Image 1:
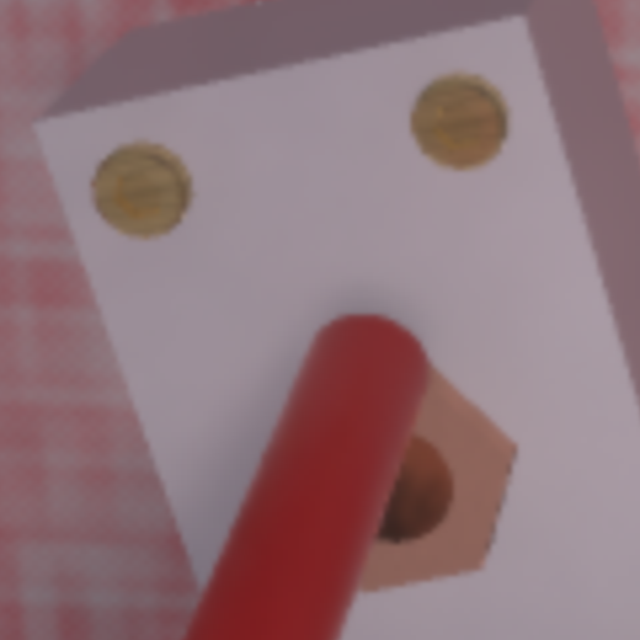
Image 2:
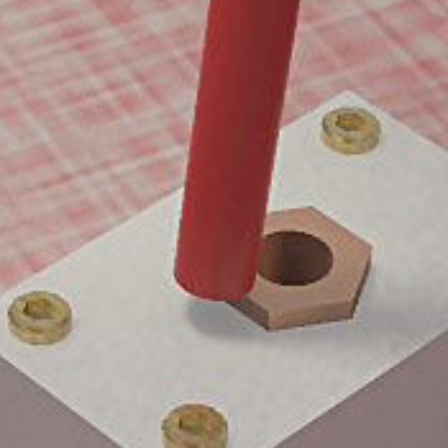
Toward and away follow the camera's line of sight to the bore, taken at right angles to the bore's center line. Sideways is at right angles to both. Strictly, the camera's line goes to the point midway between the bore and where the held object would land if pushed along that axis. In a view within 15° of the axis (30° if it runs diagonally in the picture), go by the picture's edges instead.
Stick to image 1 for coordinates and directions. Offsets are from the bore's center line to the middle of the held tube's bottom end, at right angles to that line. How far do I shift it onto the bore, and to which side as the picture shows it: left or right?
4.6 mm to the right
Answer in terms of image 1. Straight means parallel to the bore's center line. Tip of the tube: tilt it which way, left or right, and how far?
4° to the right
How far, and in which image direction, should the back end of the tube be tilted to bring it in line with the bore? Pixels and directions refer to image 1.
4° to the left
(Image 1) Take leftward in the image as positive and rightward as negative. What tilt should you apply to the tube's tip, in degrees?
-4°
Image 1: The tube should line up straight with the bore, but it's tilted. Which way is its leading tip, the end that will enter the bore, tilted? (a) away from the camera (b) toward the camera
b
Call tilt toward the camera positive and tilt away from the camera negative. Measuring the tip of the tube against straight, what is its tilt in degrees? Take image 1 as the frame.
+5°
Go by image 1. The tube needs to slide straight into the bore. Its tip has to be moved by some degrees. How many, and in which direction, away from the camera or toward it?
5 degrees, away from the camera.
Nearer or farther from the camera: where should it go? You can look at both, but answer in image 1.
farther
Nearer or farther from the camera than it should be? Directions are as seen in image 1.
nearer
